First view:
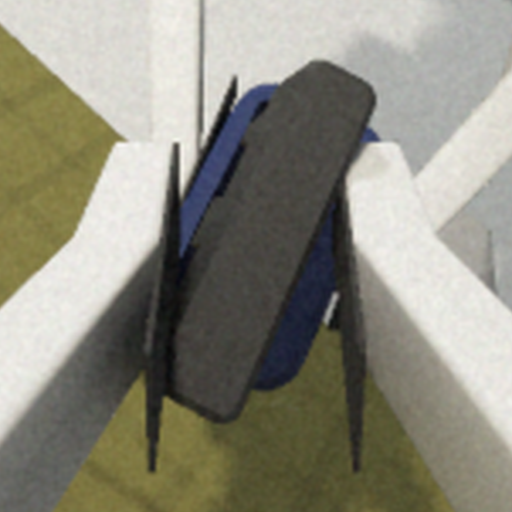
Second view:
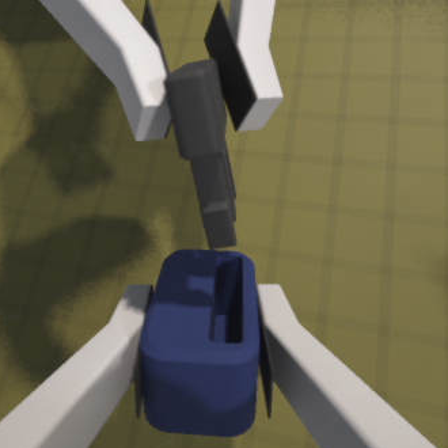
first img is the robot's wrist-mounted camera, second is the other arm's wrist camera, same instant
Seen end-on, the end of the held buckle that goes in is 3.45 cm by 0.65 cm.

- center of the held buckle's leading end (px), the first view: [221, 232]
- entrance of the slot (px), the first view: [234, 205]
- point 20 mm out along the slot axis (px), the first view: [233, 184]
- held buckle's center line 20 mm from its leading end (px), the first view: [244, 230]
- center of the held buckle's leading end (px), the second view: [224, 218]
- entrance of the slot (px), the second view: [227, 292]
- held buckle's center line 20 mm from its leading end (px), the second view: [209, 146]
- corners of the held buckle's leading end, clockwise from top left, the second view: [214, 198], [236, 194], [237, 246], [208, 250]
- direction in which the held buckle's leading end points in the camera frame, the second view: [0.20, 0.94, 0.28]
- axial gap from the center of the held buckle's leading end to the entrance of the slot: 18 mm
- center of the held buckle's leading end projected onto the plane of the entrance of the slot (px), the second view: [223, 277]
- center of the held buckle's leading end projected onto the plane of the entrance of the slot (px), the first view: [223, 247]

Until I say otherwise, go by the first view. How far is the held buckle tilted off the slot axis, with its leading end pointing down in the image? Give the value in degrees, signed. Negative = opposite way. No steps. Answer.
-6

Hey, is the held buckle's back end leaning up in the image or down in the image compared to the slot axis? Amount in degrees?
6 deg down

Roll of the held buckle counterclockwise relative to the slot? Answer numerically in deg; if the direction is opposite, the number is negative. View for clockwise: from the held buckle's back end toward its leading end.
+1

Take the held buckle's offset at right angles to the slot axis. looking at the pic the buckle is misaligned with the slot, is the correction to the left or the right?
to the right

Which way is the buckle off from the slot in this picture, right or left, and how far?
Left, 2 mm

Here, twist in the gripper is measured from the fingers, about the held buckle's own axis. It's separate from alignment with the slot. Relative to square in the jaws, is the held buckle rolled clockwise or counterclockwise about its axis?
clockwise

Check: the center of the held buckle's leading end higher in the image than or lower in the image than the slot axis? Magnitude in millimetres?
6 mm lower
